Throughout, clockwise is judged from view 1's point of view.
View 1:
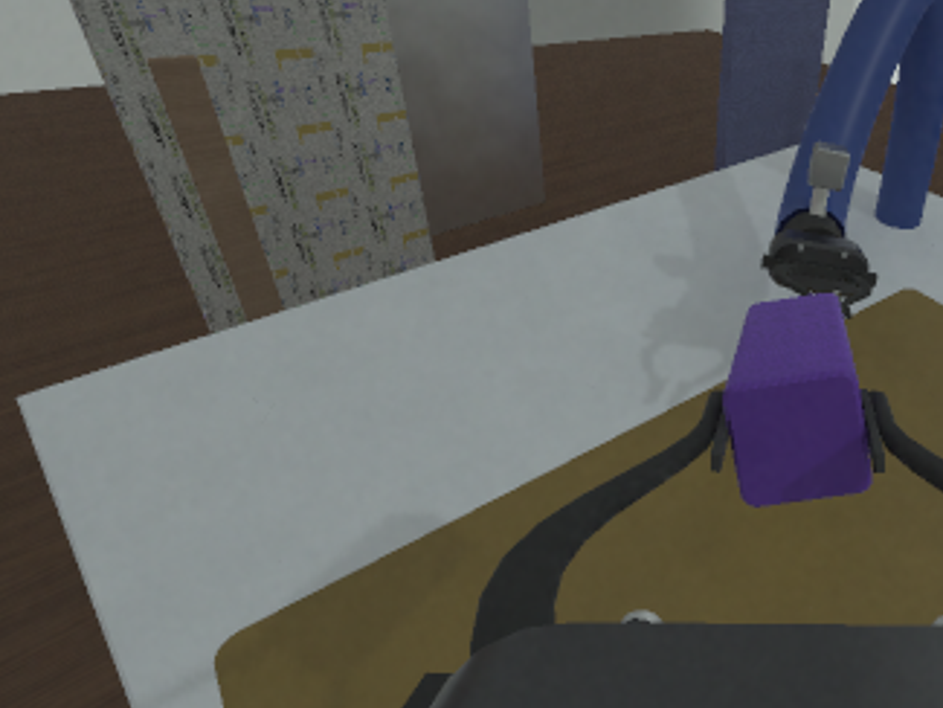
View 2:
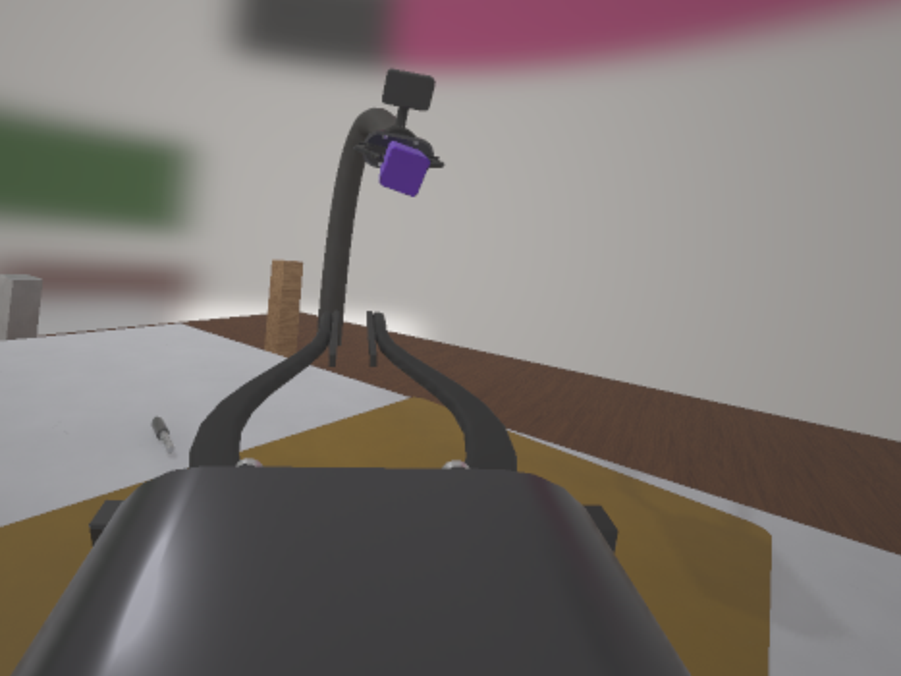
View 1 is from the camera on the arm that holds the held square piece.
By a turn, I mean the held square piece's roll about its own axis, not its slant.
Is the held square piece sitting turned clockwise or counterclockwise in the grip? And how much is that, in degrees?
9.2 degrees counterclockwise
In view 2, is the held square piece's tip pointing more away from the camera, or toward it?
toward
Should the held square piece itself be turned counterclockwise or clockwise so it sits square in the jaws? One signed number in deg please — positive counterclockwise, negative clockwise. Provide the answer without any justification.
-9.2
